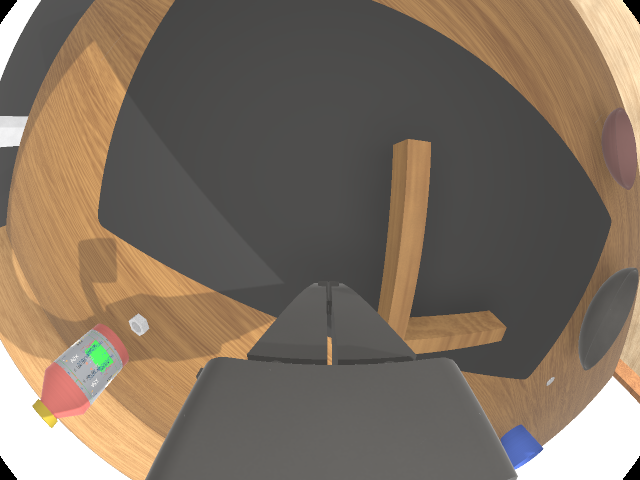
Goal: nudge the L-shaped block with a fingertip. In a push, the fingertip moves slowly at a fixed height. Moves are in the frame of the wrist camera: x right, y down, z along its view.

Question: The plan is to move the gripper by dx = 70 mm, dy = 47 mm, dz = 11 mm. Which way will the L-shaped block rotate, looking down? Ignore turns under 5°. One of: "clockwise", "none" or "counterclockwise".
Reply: counterclockwise

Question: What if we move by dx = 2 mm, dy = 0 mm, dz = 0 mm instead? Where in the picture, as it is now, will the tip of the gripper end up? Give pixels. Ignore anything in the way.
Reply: (330, 287)

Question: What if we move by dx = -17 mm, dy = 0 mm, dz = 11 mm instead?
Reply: (304, 284)
